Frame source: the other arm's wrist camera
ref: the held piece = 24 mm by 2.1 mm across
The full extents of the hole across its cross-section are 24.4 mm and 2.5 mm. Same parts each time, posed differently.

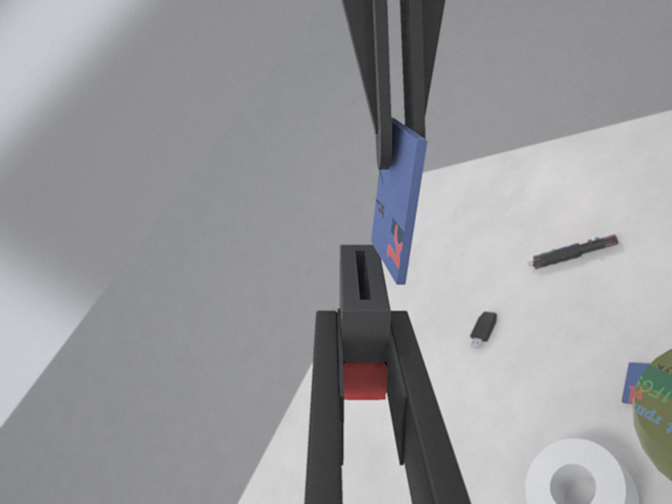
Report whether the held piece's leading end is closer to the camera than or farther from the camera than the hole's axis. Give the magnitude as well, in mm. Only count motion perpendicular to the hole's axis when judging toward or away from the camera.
Farther, 0.8 mm
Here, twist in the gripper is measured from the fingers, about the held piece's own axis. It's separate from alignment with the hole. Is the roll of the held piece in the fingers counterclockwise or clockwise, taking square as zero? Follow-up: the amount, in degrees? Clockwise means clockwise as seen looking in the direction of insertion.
Counterclockwise, 10°

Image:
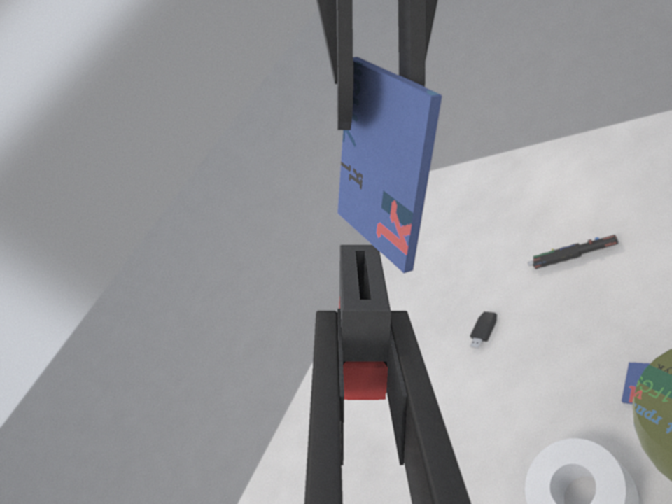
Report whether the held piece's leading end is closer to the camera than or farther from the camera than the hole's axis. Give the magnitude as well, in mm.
Closer, 18.5 mm
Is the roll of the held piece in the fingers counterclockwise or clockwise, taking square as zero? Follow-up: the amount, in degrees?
Counterclockwise, 29°

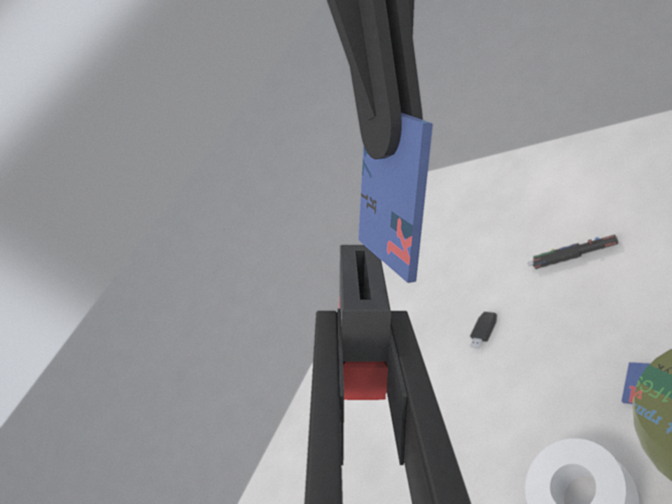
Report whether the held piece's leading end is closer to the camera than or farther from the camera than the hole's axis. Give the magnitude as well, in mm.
Closer, 7.5 mm
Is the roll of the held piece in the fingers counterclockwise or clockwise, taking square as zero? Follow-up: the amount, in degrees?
0°

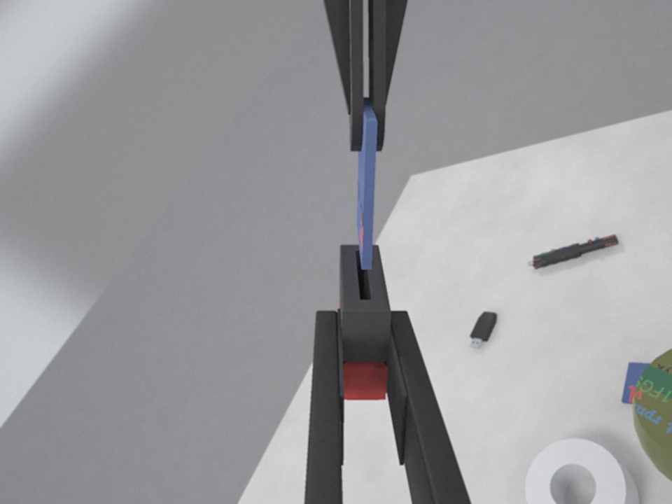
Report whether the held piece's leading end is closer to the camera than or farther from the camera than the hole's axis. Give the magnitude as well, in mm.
0.0 mm
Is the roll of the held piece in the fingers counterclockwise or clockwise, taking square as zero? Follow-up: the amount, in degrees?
0°

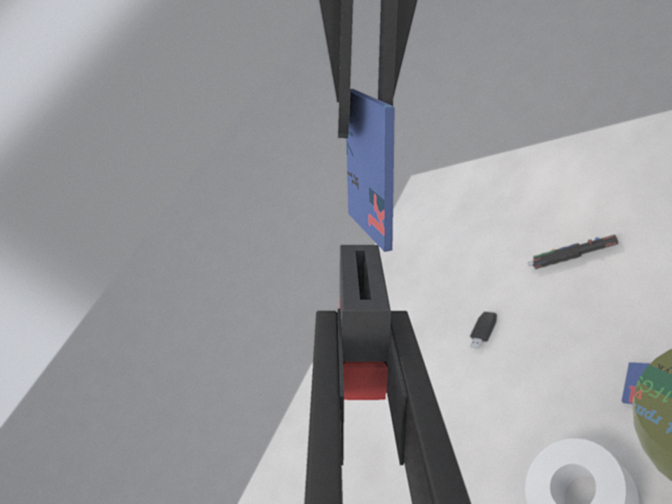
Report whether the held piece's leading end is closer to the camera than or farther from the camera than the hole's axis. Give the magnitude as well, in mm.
Farther, 5.5 mm
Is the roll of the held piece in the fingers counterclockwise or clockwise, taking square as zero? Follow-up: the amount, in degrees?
Counterclockwise, 19°

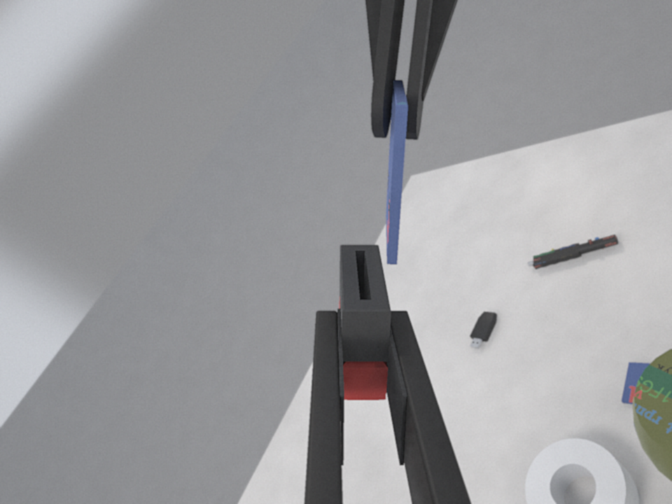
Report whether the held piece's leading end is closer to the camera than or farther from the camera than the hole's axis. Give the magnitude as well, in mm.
Closer, 5.0 mm
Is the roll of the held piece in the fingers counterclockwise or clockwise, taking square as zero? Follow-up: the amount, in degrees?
Counterclockwise, 9°

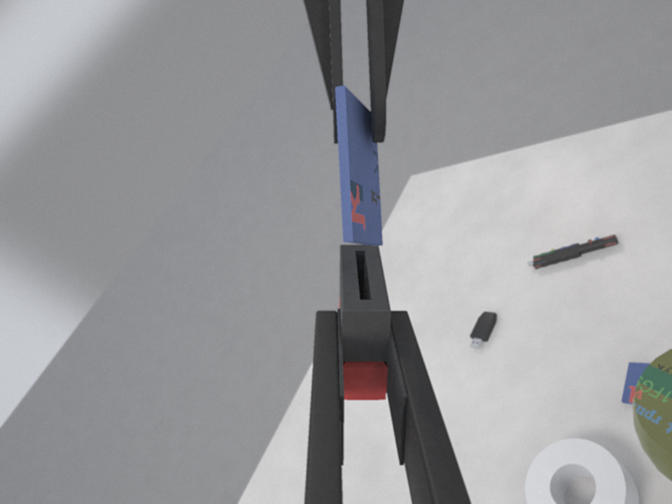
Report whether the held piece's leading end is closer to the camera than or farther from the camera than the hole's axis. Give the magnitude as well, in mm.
Closer, 5.9 mm
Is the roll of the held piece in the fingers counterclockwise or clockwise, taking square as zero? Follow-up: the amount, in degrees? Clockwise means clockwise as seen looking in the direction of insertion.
Clockwise, 19°

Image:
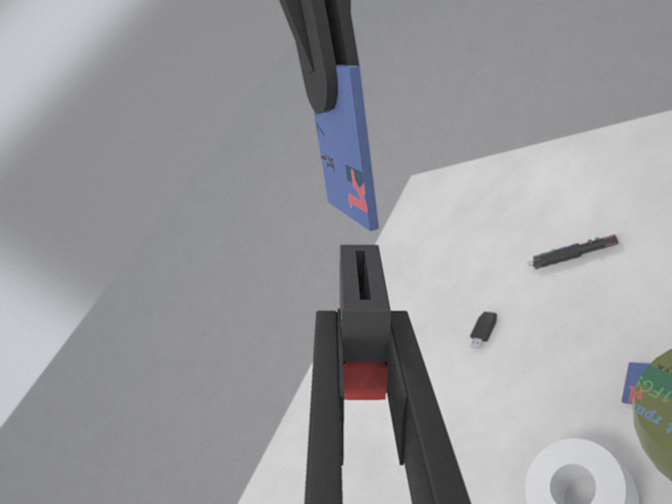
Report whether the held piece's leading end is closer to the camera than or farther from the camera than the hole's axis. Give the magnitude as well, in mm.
Closer, 2.8 mm
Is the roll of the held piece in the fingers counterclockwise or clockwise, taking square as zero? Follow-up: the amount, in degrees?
0°
